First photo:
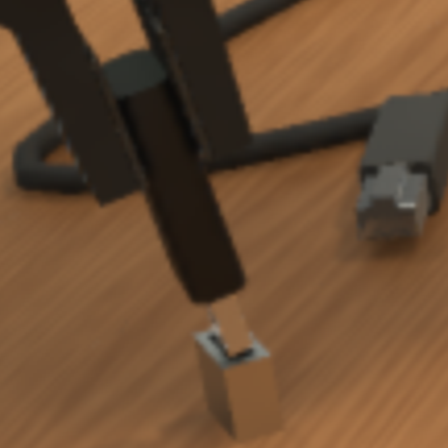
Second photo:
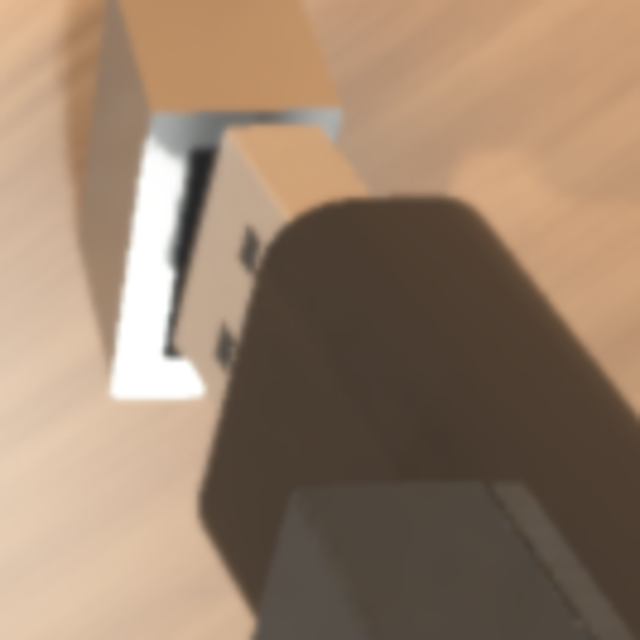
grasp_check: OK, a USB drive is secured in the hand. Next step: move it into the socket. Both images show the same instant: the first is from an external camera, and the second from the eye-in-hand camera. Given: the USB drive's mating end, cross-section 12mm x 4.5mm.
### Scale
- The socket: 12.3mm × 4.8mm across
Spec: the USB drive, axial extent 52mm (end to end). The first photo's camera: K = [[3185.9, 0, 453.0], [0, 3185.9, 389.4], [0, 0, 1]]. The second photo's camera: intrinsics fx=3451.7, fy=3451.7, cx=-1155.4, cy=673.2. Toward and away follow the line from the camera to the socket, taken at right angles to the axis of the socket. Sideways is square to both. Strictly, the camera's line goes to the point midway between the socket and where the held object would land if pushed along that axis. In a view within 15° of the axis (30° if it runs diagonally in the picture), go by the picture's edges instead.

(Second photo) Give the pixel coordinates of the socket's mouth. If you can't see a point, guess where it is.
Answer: (224, 255)
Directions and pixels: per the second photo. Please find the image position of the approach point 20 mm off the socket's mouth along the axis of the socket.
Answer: (298, 494)
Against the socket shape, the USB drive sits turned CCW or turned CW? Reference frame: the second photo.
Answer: CW
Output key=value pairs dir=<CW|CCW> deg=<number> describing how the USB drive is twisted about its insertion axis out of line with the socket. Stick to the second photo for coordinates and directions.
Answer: dir=CW deg=5
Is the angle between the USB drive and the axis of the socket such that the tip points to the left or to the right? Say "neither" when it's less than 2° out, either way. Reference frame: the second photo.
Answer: left
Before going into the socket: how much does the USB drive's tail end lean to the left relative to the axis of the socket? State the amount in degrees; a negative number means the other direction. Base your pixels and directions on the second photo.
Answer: -9
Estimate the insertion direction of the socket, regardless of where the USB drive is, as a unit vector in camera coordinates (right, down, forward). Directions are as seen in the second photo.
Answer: [0.15, -0.62, 0.77]
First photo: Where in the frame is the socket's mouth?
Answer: (231, 344)
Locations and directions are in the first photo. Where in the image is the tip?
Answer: (233, 337)
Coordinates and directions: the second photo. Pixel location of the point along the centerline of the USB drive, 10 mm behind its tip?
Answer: (319, 347)
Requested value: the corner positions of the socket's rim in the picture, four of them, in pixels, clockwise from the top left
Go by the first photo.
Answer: (207, 335), (233, 328), (256, 354), (230, 362)
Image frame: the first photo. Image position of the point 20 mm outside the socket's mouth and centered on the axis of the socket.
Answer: (212, 239)
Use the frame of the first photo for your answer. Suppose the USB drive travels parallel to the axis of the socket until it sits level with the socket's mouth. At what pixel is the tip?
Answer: (236, 351)
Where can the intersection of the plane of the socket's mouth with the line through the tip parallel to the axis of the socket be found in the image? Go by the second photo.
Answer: (235, 206)
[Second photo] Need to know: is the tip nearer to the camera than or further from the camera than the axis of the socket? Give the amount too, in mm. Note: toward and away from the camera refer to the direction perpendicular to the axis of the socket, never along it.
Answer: nearer, 3 mm
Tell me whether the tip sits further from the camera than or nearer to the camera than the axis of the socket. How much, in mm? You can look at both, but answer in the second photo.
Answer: nearer, 3 mm
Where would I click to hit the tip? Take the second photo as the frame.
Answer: (243, 234)
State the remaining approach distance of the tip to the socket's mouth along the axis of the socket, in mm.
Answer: 3 mm
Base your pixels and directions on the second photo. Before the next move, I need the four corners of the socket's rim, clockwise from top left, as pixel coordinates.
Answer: (188, 146), (295, 143), (259, 361), (157, 362)
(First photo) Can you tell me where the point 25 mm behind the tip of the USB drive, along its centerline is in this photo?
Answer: (185, 213)
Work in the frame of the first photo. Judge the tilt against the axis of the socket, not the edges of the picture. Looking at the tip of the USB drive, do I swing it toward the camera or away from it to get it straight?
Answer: Toward
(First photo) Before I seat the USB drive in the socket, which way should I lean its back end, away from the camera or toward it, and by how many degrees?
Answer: Away from the camera, by 2 degrees.
